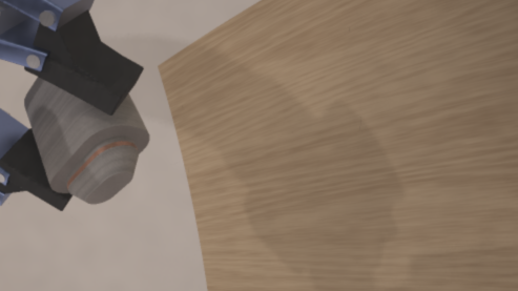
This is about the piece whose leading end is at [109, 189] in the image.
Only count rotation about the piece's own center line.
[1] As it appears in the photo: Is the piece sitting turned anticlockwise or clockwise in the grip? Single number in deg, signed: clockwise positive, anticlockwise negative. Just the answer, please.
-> +11
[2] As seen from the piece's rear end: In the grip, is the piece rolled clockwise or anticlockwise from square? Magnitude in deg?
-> Anticlockwise, 11°
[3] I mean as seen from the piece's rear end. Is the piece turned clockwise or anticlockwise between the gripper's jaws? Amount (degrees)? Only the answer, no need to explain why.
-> Anticlockwise, 11°
